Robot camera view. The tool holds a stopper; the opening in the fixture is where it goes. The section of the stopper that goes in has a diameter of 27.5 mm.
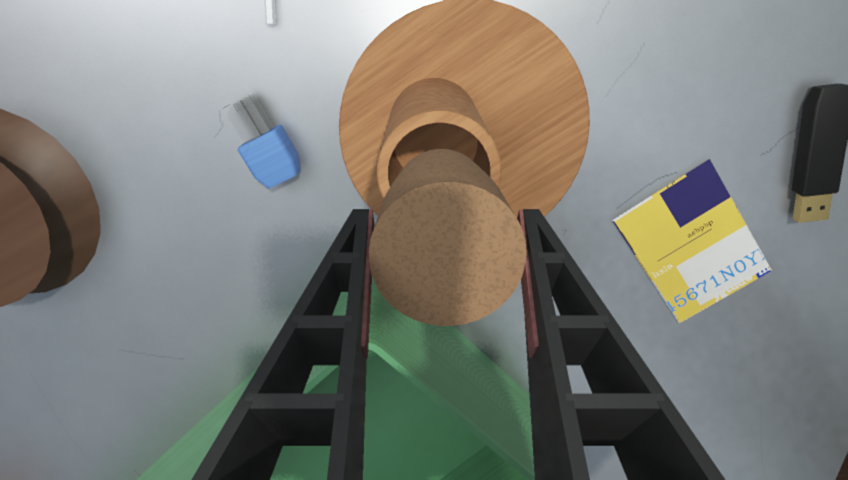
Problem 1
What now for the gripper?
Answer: It's lined up and straight, so slide it straight in.
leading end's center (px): (440, 194)
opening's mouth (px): (439, 174)
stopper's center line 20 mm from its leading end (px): (443, 222)
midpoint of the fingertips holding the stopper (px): (445, 217)
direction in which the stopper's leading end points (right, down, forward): [0.00, -0.38, 0.92]
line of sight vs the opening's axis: 16°
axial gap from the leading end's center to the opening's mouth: 17.7 mm
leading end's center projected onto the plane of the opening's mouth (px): (438, 173)
